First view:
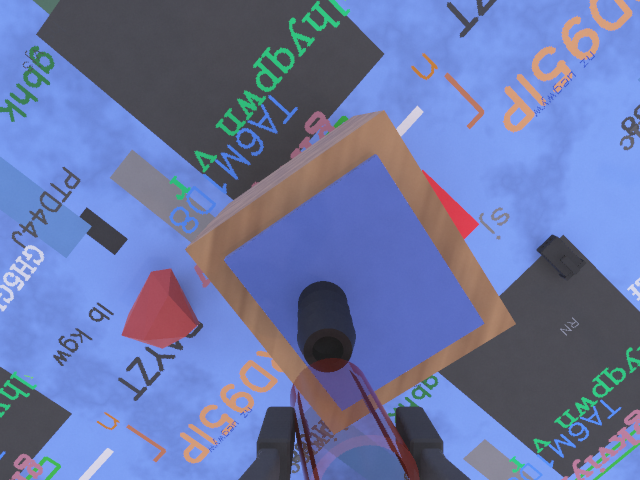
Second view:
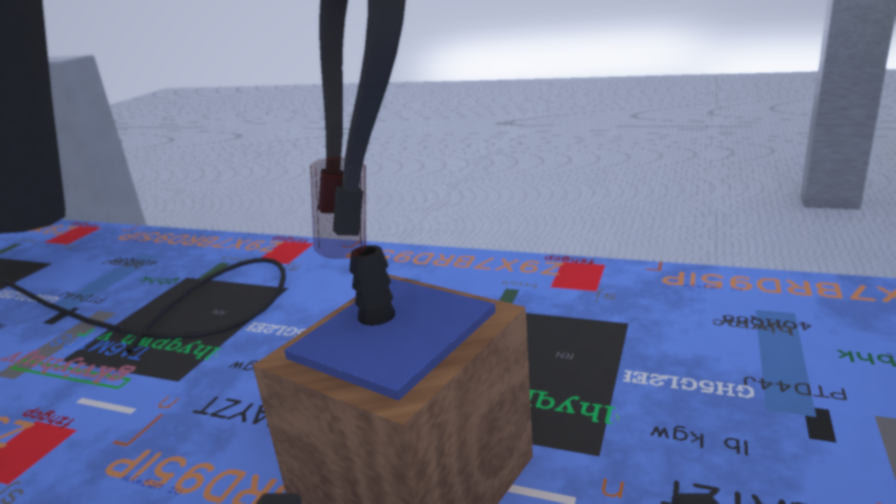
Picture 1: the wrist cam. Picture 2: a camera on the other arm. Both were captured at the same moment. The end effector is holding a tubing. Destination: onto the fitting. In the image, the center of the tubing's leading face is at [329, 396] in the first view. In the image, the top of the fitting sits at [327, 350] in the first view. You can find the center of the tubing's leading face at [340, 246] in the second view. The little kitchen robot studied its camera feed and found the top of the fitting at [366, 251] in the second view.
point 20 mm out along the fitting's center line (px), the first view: [333, 403]
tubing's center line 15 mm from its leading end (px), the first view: [343, 433]
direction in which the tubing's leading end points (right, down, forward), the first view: [-0.16, -0.14, 0.98]
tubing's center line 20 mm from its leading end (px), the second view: [338, 195]
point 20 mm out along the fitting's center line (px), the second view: [358, 200]
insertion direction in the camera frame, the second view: [0.09, 0.91, 0.41]
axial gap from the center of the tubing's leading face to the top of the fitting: 4.3 mm
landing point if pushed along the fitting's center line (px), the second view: [342, 257]
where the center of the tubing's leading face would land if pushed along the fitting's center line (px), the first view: [328, 385]
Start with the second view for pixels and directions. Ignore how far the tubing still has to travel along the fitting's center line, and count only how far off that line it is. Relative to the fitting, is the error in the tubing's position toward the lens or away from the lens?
Toward the lens
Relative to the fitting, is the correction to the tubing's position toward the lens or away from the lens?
Away from the lens
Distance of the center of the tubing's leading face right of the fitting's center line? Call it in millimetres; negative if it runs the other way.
-9.0
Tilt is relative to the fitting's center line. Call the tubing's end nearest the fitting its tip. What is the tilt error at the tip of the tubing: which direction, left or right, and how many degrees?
Left, 8°
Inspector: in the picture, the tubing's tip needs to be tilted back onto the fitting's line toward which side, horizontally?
Right
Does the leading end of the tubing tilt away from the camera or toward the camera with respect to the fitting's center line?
away
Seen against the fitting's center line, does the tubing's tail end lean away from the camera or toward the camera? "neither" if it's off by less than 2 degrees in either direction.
toward
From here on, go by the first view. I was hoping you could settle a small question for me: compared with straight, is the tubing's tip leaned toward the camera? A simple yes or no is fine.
No
